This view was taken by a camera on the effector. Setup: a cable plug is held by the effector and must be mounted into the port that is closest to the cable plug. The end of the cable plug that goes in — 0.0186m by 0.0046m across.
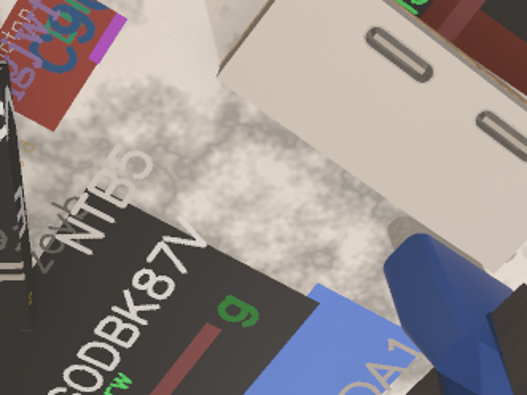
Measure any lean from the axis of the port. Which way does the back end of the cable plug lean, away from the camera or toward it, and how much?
Away from the camera, 7 degrees.
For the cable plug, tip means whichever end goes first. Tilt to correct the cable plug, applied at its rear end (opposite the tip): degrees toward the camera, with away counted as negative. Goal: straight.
7°
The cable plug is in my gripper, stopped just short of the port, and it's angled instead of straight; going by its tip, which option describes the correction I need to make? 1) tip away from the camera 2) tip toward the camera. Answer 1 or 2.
1
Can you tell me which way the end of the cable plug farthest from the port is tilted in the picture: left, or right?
Right
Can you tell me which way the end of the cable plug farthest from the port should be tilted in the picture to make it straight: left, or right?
Left
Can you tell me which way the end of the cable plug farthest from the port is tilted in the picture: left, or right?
Right
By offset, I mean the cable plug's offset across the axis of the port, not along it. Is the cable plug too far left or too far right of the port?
left
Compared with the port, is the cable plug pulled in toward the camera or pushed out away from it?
Pushed out
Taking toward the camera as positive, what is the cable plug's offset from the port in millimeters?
-8.6 mm
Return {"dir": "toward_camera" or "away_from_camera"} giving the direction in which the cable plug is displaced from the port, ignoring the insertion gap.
{"dir": "away_from_camera"}
